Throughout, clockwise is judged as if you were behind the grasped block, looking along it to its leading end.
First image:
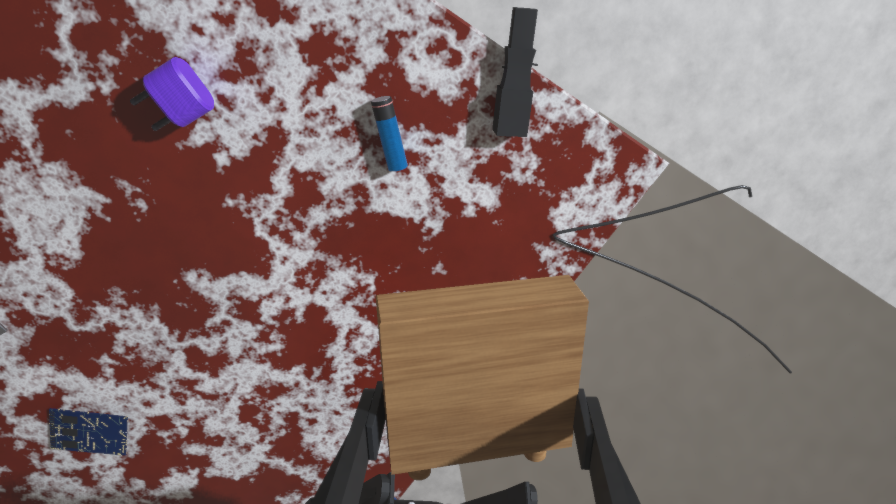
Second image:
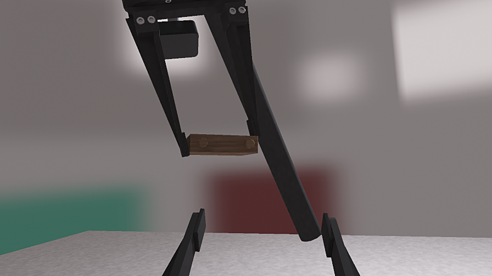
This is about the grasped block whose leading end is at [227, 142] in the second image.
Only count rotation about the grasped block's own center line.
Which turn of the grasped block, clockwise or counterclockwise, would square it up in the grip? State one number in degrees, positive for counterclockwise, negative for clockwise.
-14
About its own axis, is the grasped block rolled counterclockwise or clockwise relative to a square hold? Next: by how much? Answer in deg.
Counterclockwise, 14°
